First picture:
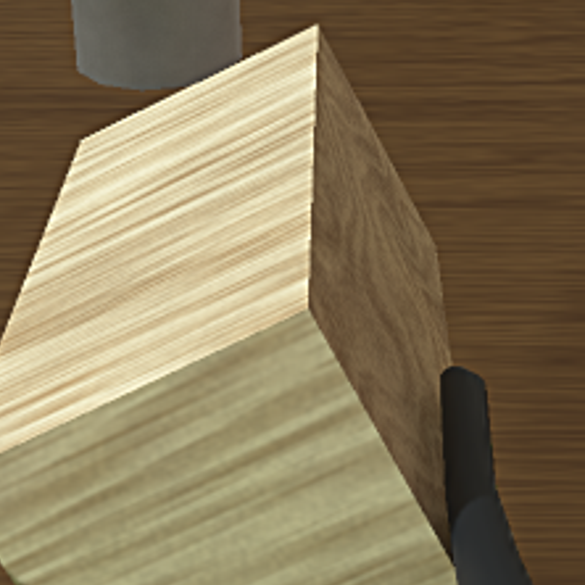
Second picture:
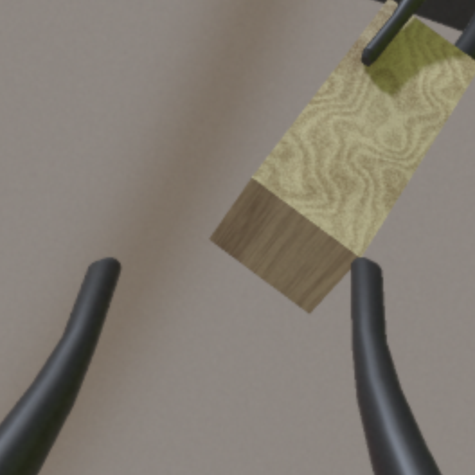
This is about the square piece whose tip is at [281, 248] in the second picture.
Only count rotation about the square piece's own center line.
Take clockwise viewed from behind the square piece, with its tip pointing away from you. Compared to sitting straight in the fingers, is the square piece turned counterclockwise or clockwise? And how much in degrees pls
Counterclockwise, 26°
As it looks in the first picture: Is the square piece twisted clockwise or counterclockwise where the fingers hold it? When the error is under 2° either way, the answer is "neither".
Counterclockwise
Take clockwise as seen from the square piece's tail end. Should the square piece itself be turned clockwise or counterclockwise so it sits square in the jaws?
Clockwise
